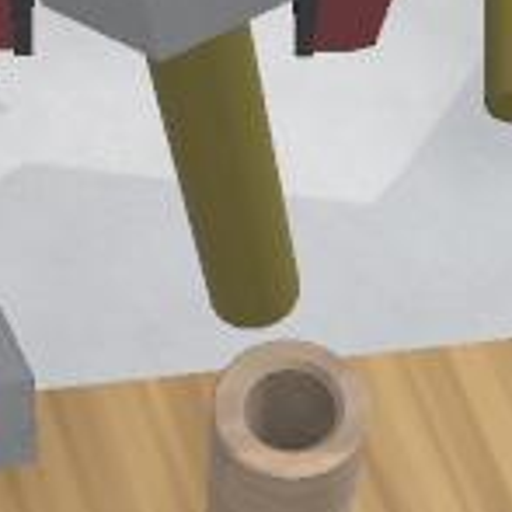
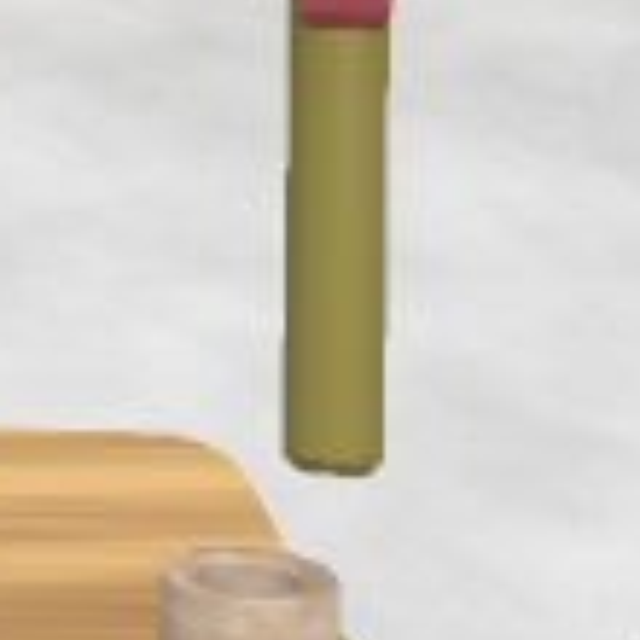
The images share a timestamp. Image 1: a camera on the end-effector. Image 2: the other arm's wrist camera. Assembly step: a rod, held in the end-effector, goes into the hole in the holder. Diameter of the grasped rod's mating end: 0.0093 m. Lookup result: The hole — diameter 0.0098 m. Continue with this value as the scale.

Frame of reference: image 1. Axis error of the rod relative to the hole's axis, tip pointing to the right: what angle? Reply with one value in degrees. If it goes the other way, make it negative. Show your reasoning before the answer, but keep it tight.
Tip at [256, 297]
30 mm back along its center line: [215, 117]
If it were straight, that would be at [269, 115]
The difference has a component of 54.0 px to the left
At about 11.16 px/mm, that's 54.0 / 11.16 = 4.8 mm
Its back end leans asin(4.8 / 30) = 9° that way, so its tip points to the right
Final answer: +9

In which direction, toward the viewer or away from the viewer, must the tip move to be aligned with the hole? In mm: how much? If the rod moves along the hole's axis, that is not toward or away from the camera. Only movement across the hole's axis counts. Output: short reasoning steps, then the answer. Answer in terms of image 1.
Image 1: tip at [256, 297], hole at [290, 405]
Image 2: tip at [332, 472], hole at [249, 571]
Let g be the gap along the axis, d the offset away from image 1's camera, and s the offset to the right in image 1
s ≈ -4.5 mm
In image 1 it looks 10.6 mm out along the axis: 0.5 g + 0.87 d + 0.02 s = 10.6
In image 2 it looks 9.8 mm out along the axis: 0.96 g - 0.02 d - 0.29 s = 9.8
Solving: g = 9.0 mm, d = 7.1 mm
Final answer: toward, 7.1 mm
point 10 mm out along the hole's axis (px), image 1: [295, 356]
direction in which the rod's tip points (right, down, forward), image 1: [0.15, 0.41, 0.90]
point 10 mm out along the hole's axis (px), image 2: [251, 466]
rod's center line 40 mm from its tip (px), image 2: [338, 53]
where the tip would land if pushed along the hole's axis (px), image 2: [330, 565]
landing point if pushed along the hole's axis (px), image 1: [252, 343]

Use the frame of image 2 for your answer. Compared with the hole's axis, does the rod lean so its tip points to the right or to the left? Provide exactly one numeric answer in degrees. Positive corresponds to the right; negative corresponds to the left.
0

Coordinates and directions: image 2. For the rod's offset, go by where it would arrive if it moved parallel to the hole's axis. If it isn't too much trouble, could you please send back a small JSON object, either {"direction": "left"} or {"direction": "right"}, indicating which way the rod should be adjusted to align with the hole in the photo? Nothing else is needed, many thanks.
{"direction": "left"}

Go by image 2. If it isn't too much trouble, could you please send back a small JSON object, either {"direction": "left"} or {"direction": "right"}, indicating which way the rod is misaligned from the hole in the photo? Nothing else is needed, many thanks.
{"direction": "right"}
